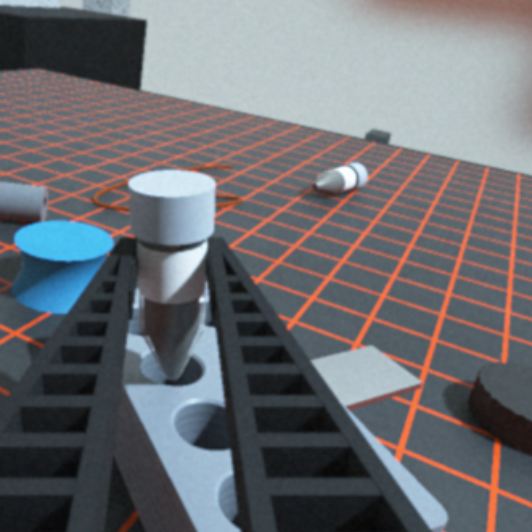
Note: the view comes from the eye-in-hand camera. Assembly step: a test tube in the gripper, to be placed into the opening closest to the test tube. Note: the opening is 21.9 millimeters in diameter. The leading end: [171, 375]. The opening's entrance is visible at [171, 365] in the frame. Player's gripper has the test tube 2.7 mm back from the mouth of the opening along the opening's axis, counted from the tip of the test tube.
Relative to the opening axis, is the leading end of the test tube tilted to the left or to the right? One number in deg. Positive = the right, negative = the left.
7
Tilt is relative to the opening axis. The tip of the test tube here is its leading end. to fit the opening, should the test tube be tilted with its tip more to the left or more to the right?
left
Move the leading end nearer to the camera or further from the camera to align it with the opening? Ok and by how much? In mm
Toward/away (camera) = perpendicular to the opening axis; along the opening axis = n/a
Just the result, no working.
10 mm further
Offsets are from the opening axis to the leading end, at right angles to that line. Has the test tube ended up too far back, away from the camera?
No
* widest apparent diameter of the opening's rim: 63 px
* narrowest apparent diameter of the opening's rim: 36 px
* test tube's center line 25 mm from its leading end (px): [171, 309]
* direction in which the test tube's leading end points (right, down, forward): [0.00, 0.92, 0.39]
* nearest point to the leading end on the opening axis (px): [172, 358]
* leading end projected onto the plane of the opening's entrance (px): [171, 382]
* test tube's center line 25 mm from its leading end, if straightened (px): [181, 310]
